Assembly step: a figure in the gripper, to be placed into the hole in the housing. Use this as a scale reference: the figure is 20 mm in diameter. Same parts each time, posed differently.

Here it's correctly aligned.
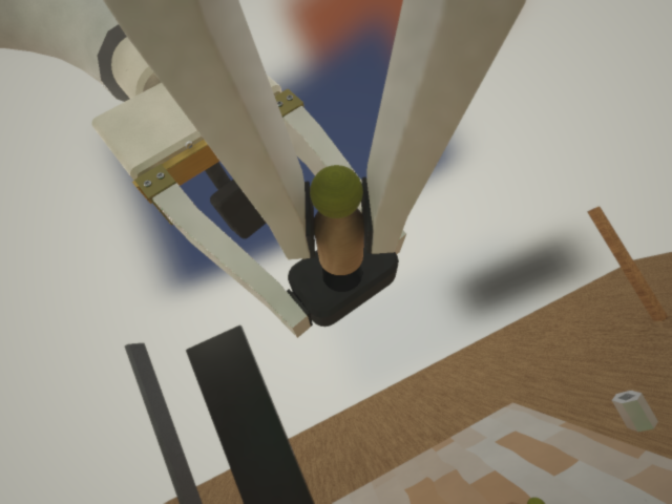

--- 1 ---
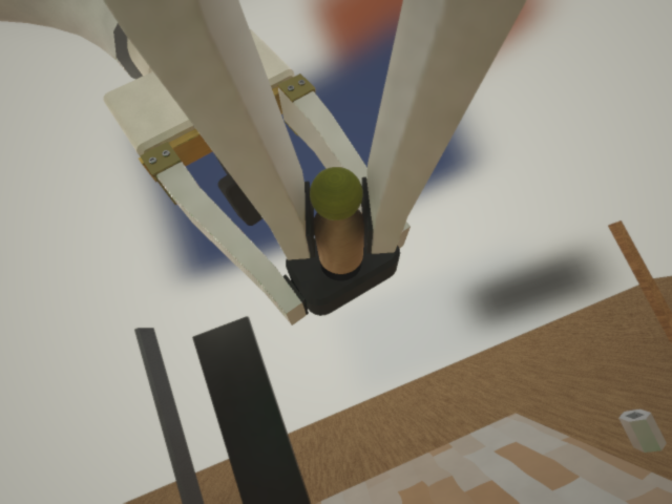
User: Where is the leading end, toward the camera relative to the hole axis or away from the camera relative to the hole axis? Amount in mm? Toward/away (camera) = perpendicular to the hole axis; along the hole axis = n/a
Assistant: toward, 2 mm
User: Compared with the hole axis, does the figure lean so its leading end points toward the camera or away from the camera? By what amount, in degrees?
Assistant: away, 2°
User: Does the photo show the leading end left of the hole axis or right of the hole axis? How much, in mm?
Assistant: 0 mm

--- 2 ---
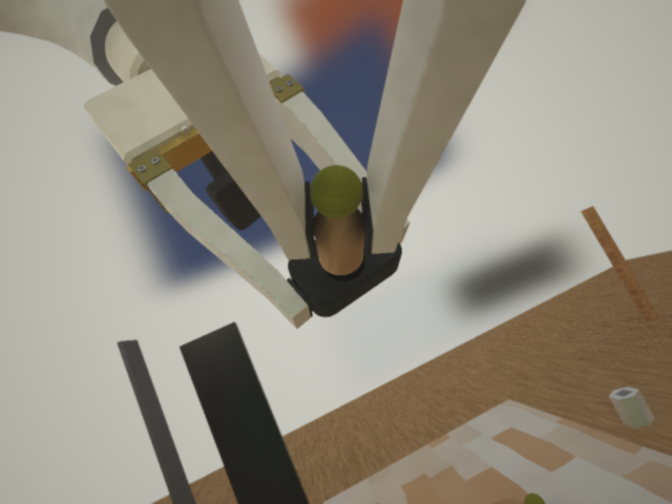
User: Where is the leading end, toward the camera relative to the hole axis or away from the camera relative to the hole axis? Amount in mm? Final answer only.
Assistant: toward, 2 mm
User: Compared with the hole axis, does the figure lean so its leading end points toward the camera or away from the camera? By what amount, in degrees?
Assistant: 0°
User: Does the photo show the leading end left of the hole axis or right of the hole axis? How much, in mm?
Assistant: left, 1 mm

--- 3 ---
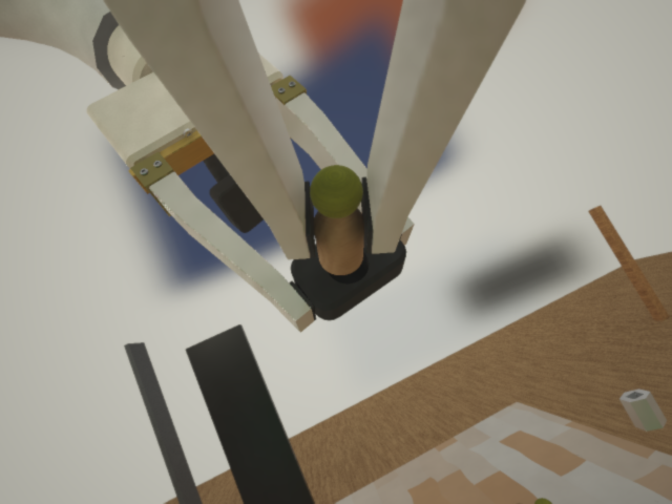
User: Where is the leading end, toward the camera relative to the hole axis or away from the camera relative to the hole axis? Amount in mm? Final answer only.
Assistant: 0 mm
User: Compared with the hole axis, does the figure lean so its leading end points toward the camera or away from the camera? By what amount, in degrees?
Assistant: 0°
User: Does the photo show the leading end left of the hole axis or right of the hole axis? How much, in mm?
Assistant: left, 3 mm

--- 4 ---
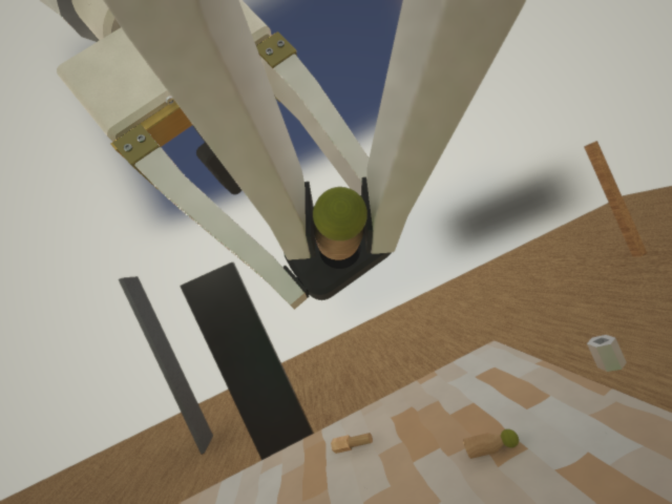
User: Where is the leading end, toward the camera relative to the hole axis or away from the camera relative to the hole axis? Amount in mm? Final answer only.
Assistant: away, 2 mm
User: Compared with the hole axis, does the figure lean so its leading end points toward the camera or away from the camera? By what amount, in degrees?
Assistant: away, 10°
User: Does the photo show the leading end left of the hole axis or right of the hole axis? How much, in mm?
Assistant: left, 1 mm

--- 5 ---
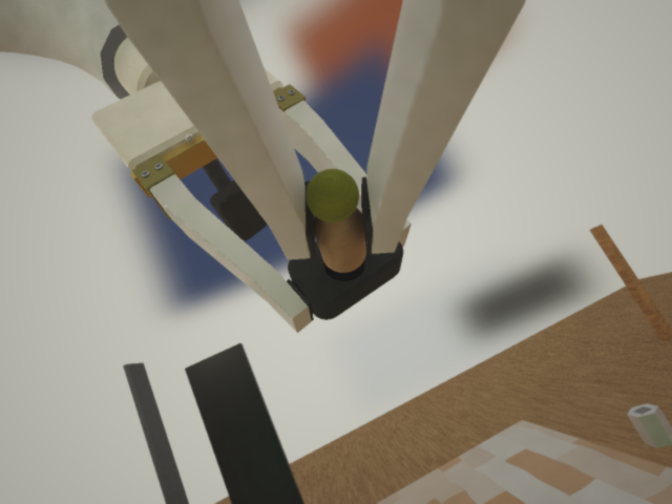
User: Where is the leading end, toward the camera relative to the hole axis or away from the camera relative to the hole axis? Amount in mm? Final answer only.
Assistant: 0 mm
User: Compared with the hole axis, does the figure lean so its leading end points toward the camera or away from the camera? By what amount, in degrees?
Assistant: away, 7°
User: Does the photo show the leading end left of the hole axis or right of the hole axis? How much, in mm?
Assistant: 0 mm

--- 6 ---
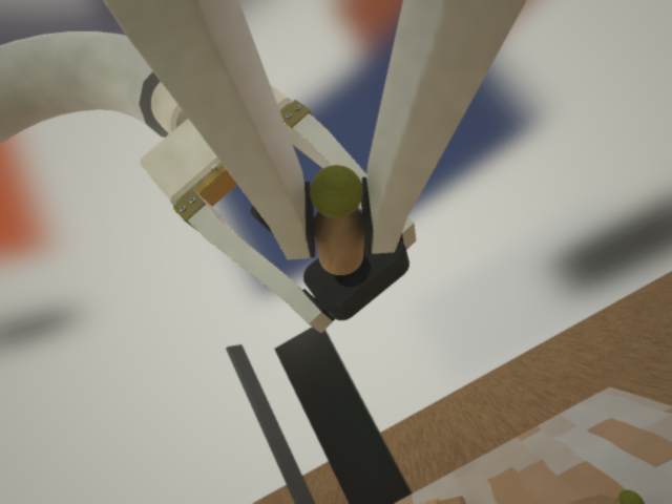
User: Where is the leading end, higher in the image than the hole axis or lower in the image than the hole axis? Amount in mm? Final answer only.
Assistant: lower, 5 mm
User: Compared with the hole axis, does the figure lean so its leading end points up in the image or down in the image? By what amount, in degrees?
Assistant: down, 1°
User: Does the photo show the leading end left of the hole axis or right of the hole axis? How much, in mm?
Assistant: right, 2 mm

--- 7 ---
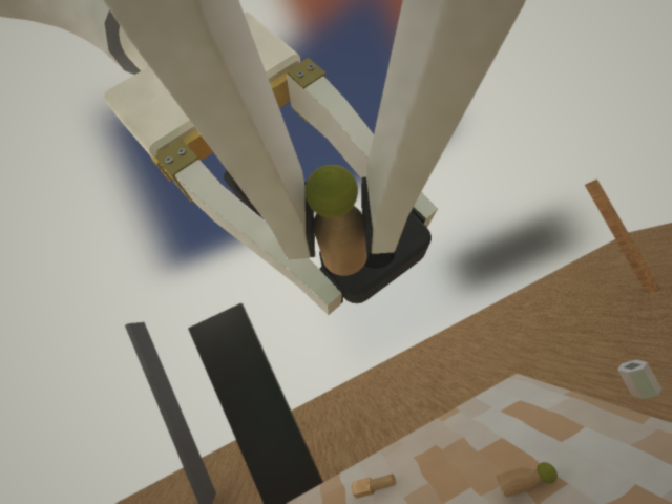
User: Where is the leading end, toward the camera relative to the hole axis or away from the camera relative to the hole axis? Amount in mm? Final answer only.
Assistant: toward, 10 mm
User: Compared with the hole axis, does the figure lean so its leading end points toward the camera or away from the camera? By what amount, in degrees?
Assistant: toward, 4°
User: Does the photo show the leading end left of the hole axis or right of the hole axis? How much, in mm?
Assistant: left, 14 mm
